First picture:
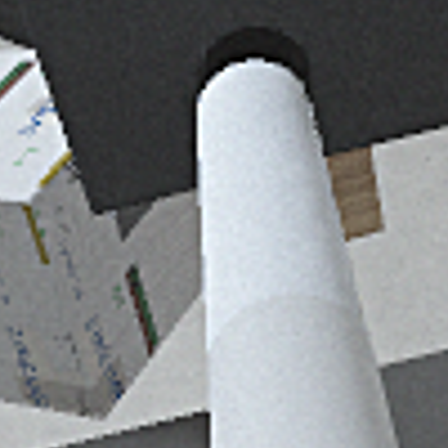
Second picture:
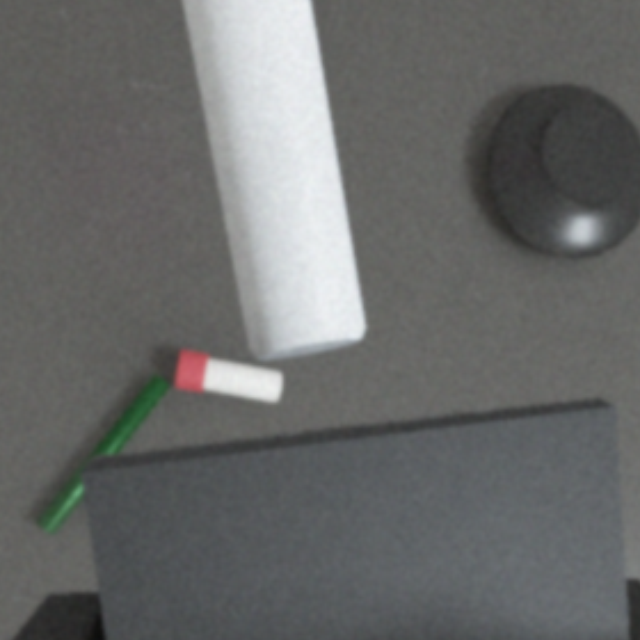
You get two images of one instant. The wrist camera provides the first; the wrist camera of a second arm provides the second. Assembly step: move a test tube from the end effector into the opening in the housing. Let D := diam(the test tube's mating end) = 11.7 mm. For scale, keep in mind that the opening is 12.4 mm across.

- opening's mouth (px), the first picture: (255, 85)
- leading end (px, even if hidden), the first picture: (253, 114)
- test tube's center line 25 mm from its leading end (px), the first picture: (267, 211)
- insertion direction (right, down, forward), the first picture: [0.07, -0.52, 0.85]
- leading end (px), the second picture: (308, 349)
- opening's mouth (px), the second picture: (317, 430)
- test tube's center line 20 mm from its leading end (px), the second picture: (271, 142)
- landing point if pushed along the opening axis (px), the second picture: (317, 430)
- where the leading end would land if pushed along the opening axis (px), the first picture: (254, 87)
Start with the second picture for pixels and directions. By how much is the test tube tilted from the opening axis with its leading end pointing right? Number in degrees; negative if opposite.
4.0
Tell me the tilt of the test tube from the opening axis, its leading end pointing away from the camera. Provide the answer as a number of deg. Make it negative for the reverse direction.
0.6
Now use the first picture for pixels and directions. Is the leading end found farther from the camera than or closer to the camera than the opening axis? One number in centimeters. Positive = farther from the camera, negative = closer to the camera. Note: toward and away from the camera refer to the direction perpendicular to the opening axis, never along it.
0.02
